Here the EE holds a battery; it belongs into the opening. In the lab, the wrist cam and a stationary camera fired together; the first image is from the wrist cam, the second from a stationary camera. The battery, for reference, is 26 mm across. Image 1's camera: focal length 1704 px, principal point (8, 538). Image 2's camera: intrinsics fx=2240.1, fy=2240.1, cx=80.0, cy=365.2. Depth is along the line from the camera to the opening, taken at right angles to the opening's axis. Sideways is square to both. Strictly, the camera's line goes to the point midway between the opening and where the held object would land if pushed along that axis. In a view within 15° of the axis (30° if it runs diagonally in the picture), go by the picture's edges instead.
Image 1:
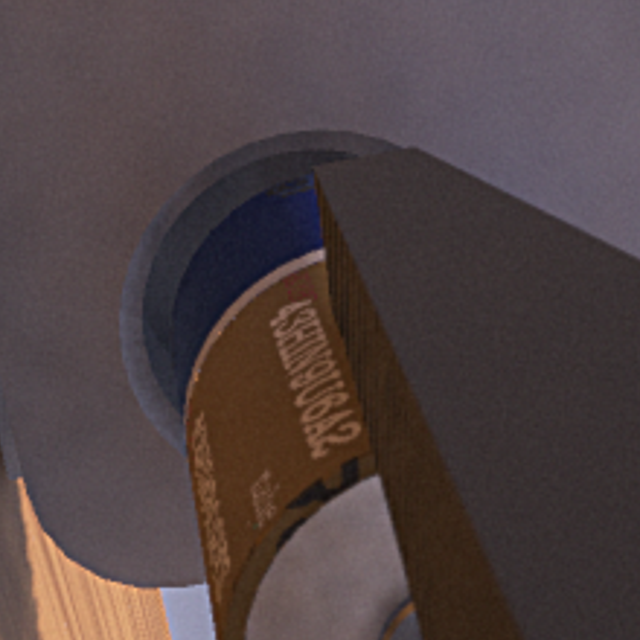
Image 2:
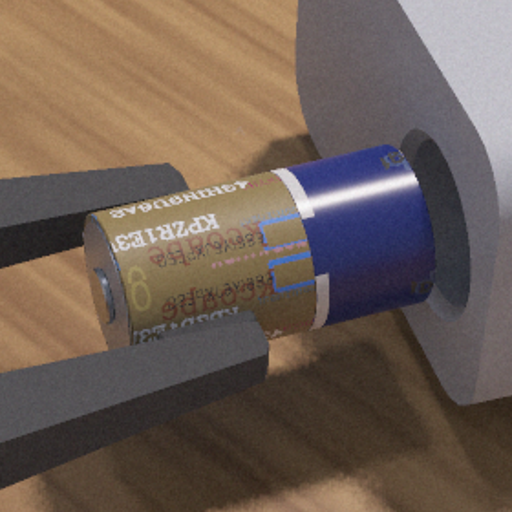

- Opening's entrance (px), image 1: (308, 320)
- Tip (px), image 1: (331, 328)
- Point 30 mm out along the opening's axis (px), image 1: (367, 458)
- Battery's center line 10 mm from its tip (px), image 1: (349, 374)
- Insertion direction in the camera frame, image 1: [0.03, -0.43, 0.90]
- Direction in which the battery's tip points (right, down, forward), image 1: [0.03, -0.46, 0.89]
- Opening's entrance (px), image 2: (432, 226)
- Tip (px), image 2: (404, 223)
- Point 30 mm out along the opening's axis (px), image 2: (254, 262)
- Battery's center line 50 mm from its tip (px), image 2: (106, 295)
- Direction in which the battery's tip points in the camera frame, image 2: [0.95, -0.24, 0.18]
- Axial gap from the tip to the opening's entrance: 5 mm
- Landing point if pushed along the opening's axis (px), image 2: (431, 217)
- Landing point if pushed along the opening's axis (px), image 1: (323, 310)
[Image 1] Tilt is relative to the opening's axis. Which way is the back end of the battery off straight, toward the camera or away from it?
Away from the camera, by 2°.
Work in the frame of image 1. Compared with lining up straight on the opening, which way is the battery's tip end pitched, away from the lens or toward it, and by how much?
Toward the lens, 2°
